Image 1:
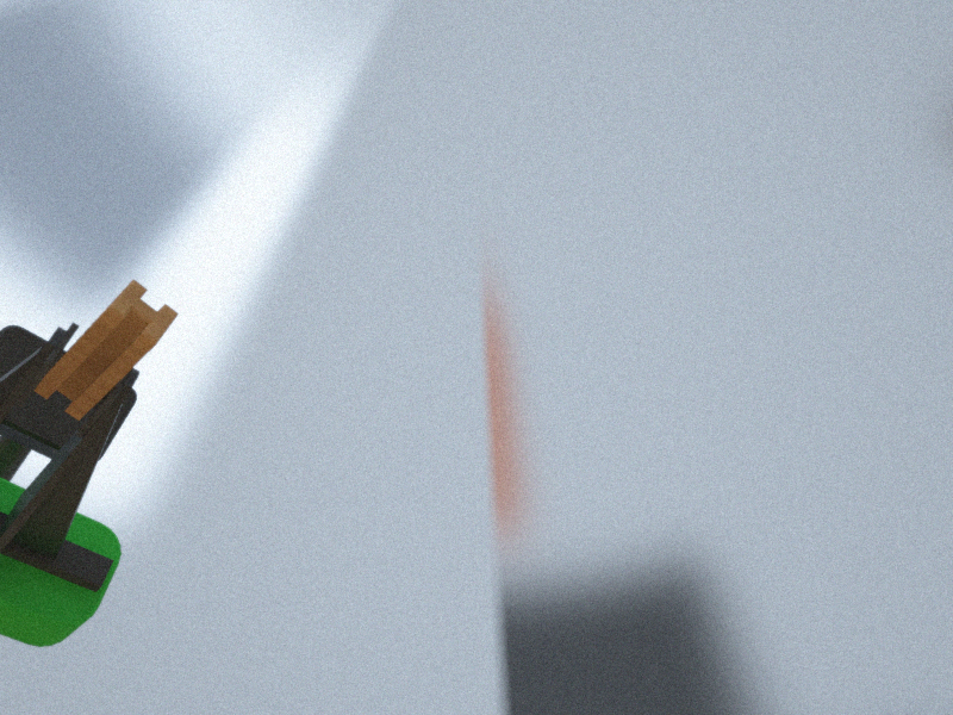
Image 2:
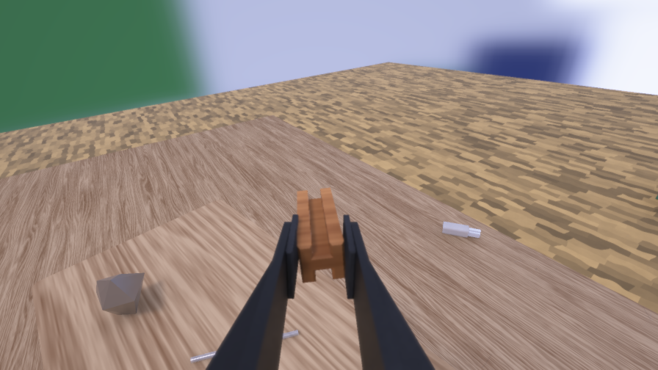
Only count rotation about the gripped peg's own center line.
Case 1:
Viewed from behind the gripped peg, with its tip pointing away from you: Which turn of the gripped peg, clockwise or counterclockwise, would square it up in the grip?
Clockwise
